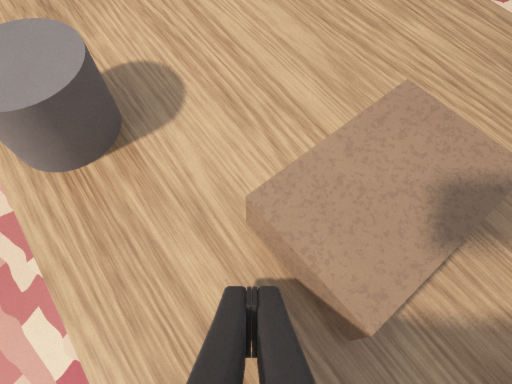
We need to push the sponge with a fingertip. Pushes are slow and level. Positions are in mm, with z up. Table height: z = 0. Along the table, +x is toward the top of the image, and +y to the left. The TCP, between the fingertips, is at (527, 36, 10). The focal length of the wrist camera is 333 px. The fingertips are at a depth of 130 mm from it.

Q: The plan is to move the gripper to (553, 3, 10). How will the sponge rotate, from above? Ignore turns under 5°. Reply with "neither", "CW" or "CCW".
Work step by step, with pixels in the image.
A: The push goes from (251, 310) to (327, 248).
In the image, it goes mostly right.
The center of mass is at (381, 197). Projected to the push's height, it's at (378, 201).
The push's line passes through the center of mass.
Pushing right, through the center of mass, slides it with almost no turn.
Answer: neither
